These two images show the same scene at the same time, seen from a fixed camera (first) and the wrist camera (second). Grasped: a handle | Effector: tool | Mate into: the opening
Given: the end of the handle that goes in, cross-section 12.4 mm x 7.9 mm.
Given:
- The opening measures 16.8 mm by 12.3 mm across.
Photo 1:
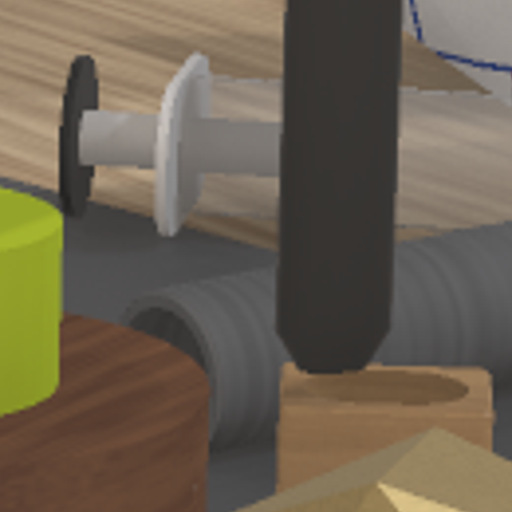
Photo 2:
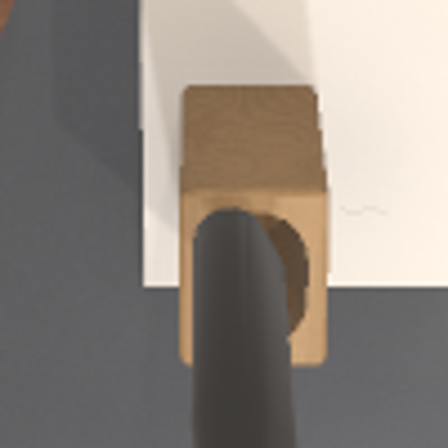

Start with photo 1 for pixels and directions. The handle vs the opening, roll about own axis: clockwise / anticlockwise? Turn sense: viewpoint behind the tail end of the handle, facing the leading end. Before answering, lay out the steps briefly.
Across its leading end, its midline runs from (299, 370) to (364, 363)
Matched to the opening, that would run from (295, 365) to (368, 368)
So it's rolled about 29° anticlockwise
Final answer: Anticlockwise
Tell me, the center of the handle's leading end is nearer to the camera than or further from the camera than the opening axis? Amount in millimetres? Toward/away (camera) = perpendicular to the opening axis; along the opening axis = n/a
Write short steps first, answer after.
Photo 1: leading end at (331, 367), opening at (386, 387)
Photo 2: leading end at (239, 243), opening at (253, 281)
Let g be the gap along the axis, d the offset away from photo 1's camera, and s the offset to the right in photo 1
s ≈ -5.5 mm
In photo 1 it looks 1.8 mm out along the axis: 0.96 g + 0.27 d = 1.8
In photo 2 it looks -1.5 mm across the axis (right is positive): 1.0 d - 0.06 s = -1.5
Solving: g = 2.4 mm, d = -1.8 mm
Final answer: 1.8 mm nearer
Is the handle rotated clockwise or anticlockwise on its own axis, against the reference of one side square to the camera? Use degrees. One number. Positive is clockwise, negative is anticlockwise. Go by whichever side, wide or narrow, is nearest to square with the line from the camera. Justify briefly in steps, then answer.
Across its leading end, its midline runs from (299, 370) to (364, 363)
Square to the camera, that would run from (295, 365) to (368, 368)
So it's rolled about 29° anticlockwise
Final answer: -29
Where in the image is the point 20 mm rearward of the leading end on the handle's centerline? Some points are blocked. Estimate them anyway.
(338, 172)
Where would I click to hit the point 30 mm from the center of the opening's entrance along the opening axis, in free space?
(396, 95)
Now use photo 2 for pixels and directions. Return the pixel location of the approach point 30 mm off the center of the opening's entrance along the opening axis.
(258, 396)
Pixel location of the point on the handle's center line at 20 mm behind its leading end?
(241, 316)
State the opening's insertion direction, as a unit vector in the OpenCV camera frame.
[0.00, -0.49, 0.87]
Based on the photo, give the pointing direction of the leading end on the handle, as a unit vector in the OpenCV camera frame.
[0.00, -0.49, 0.87]
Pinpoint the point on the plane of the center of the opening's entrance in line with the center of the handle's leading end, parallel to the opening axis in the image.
(238, 235)
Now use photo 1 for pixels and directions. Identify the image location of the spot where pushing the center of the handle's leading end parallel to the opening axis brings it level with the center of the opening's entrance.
(331, 389)
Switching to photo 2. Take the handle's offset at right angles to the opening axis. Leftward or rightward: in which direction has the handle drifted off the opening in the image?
Leftward
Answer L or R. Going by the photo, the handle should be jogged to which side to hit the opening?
R
